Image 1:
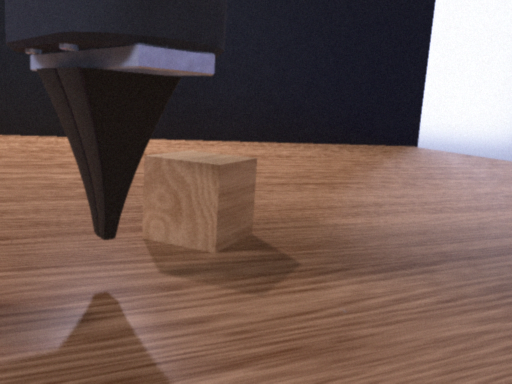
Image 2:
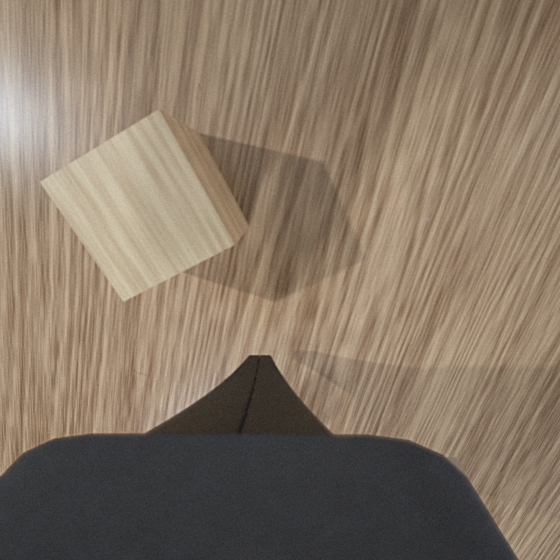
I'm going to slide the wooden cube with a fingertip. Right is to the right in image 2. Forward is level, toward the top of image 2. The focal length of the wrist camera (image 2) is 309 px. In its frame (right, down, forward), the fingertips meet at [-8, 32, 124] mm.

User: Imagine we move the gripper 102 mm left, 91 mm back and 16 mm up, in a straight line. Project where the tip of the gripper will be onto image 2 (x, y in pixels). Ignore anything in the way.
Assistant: [32, 558]

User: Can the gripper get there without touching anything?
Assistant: Yes.

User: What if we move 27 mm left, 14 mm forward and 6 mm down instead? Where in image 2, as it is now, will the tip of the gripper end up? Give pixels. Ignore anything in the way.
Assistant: [193, 320]

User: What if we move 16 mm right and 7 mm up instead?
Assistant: [301, 369]

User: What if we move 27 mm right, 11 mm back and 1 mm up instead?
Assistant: [326, 383]

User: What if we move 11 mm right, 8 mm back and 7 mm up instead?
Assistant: [287, 388]
